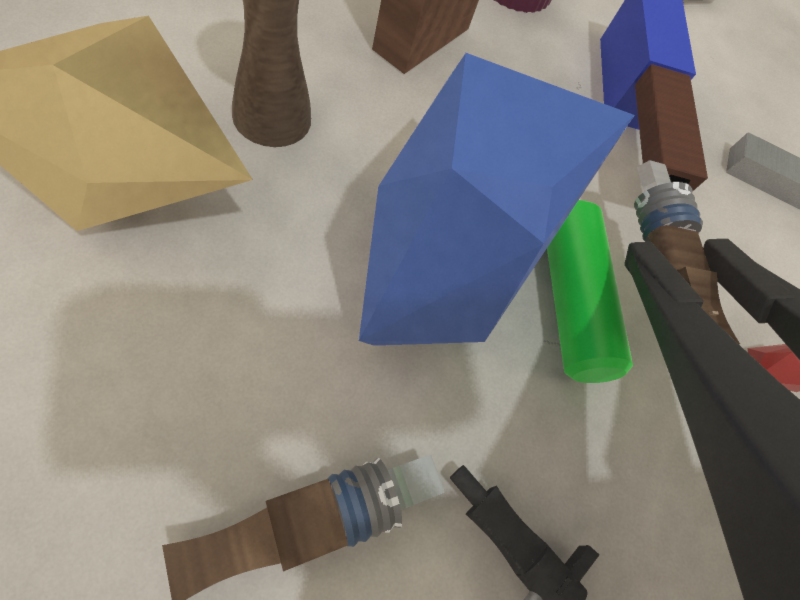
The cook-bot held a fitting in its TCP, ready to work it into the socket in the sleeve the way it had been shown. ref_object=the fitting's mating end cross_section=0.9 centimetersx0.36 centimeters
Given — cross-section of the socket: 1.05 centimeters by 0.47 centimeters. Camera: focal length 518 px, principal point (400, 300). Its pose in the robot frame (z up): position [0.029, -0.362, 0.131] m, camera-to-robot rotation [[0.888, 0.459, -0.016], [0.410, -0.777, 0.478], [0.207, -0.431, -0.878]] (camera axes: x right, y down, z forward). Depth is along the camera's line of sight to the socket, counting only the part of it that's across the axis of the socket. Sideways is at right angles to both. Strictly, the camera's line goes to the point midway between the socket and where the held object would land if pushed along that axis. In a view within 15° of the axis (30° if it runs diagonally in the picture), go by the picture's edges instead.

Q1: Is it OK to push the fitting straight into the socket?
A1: No. Tilt the fitting's rear end 7 deg to the left and 7 deg toward the viewer, pivoting on its tip. Twist it 8 deg anticlockwise, as seen from its rear end. Shift the fitting 5.7 mm to the right and 10.5 mm away from the viewer. Then guide it straight in.

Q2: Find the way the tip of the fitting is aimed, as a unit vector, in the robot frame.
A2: [-0.45, 0.89, 0.01]

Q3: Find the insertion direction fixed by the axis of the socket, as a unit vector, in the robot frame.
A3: [-0.28, 0.96, 0.00]

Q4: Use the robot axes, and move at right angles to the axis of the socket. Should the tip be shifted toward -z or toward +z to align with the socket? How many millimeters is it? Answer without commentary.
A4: 4.4 mm -z

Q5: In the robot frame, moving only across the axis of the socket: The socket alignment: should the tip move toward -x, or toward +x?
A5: +x

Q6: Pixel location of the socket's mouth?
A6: (675, 181)

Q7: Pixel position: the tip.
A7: (652, 165)

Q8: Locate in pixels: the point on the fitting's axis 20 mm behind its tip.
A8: (669, 221)

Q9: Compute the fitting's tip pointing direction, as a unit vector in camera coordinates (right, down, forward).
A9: [-0.03, -0.90, 0.43]

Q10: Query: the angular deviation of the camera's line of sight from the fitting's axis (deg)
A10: 56

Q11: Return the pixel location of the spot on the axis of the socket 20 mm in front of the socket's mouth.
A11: (682, 233)

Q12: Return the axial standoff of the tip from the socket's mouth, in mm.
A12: 0.9

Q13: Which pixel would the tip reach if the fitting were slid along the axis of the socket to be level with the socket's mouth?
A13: (652, 163)
